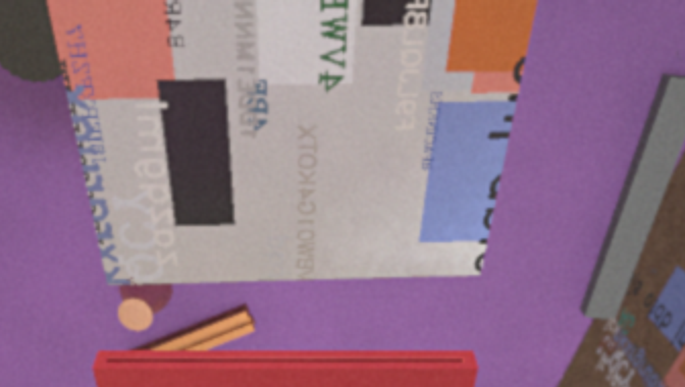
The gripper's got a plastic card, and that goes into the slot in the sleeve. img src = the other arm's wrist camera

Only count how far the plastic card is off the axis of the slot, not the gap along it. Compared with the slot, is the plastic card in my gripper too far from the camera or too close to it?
It's too far from the camera.

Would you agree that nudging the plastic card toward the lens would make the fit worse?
No

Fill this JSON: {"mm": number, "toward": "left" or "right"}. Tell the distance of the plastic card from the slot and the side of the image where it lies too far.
{"mm": 2, "toward": "right"}

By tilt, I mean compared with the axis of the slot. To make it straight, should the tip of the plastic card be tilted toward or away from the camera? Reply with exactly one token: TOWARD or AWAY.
TOWARD

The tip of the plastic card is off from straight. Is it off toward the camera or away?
away

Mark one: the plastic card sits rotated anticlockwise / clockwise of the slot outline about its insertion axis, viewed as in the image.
anticlockwise

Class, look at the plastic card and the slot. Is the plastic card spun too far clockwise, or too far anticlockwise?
anticlockwise
